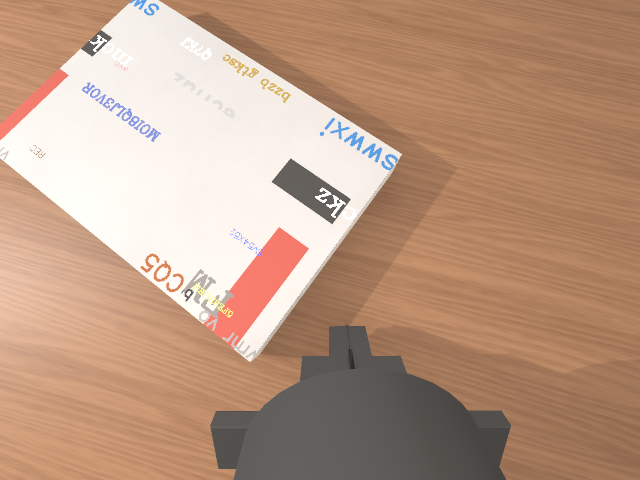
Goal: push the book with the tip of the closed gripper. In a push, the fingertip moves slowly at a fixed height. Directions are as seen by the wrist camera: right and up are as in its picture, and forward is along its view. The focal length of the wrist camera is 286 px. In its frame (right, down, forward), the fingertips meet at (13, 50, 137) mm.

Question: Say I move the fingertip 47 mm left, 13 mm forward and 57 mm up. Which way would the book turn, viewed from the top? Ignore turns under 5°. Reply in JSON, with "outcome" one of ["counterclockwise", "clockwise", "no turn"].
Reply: {"outcome": "no turn"}
